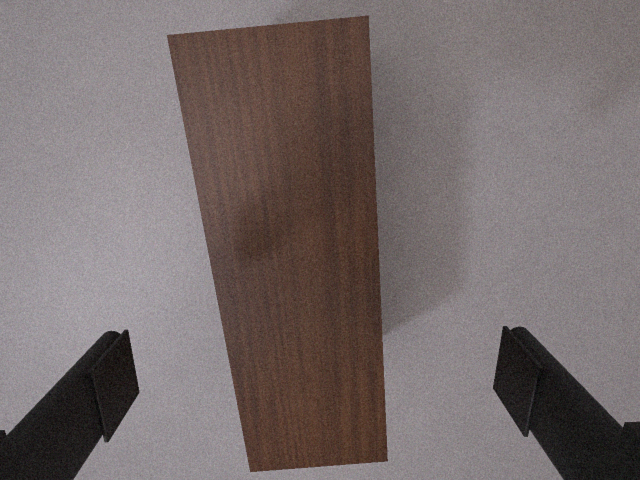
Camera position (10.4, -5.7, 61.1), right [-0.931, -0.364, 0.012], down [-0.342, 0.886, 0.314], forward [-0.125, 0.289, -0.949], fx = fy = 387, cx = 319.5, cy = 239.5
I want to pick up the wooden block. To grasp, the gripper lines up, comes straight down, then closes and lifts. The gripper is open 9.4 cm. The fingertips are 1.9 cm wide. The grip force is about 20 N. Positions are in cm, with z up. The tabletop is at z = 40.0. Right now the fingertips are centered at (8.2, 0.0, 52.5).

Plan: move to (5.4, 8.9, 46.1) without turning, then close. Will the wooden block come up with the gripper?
No
